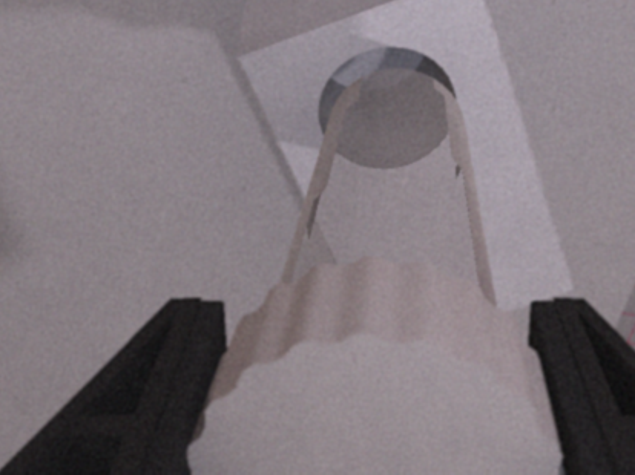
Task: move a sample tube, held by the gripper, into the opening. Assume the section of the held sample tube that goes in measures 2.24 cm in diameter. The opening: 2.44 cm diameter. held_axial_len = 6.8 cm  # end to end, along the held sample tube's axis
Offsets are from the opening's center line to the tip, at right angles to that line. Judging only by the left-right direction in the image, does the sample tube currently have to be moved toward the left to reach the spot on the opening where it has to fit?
Yes

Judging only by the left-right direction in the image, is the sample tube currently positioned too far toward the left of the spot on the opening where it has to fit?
No

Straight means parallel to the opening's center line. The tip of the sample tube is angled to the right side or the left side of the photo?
It is angled to the right side.

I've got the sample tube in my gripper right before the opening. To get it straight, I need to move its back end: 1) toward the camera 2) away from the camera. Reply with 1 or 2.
2

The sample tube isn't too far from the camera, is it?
No, it isn't.
